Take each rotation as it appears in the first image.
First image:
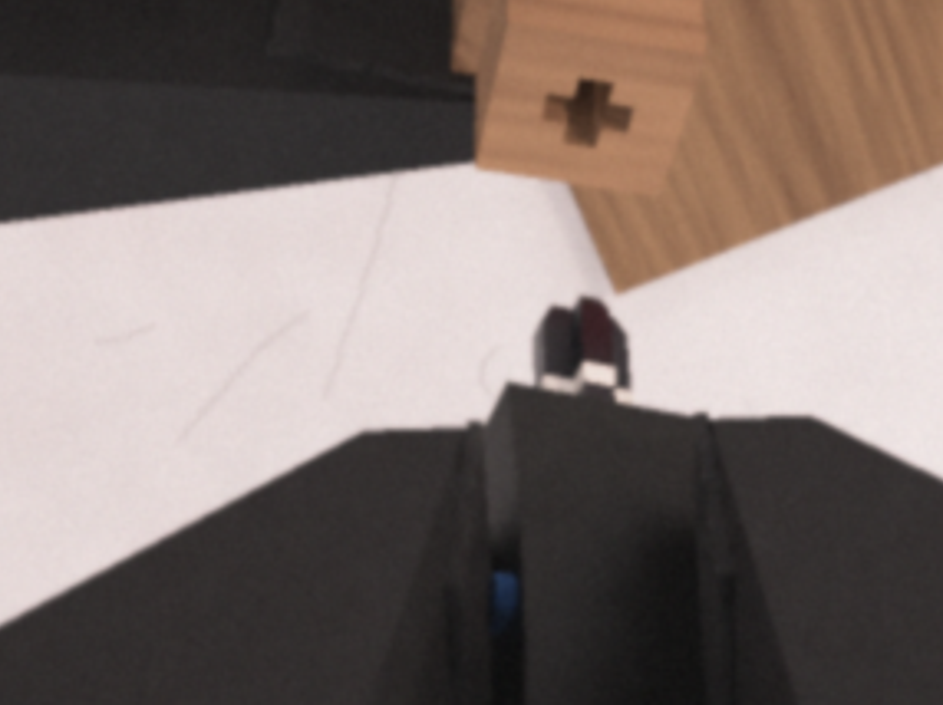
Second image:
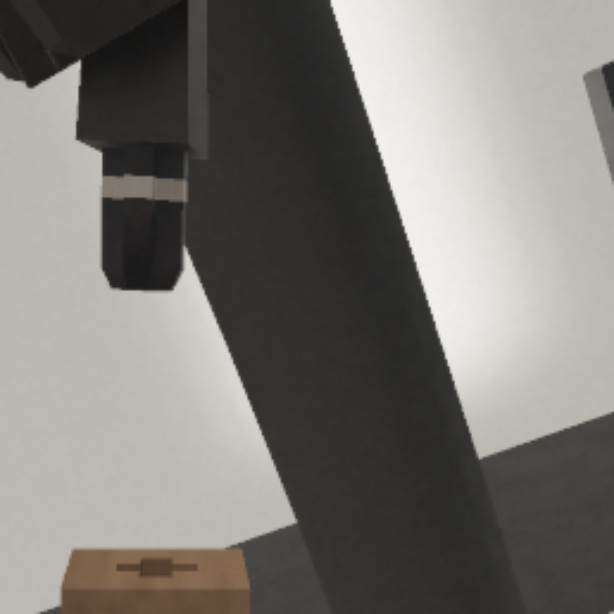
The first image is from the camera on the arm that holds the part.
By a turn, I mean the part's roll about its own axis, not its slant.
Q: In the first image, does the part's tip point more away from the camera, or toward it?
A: Away
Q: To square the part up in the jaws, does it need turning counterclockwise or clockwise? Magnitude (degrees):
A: Counterclockwise, 21°
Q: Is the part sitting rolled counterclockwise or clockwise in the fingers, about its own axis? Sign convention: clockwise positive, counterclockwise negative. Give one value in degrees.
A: 21
